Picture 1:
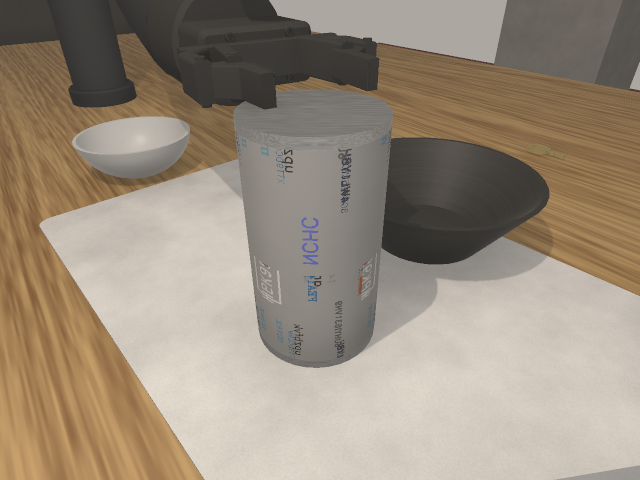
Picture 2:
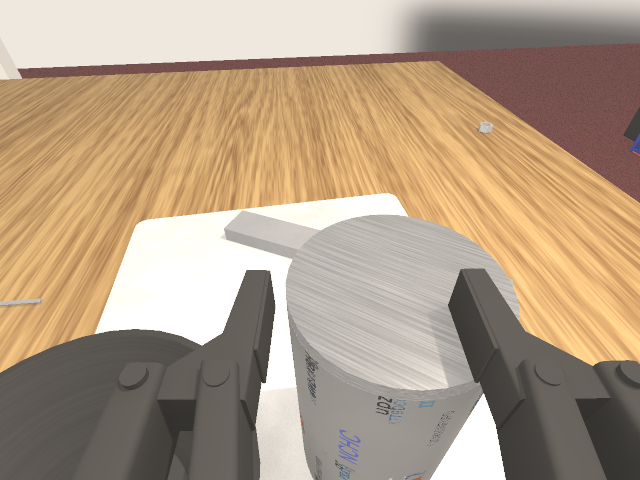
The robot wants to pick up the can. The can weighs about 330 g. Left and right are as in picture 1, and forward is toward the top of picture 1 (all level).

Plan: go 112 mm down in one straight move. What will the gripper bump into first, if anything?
The can
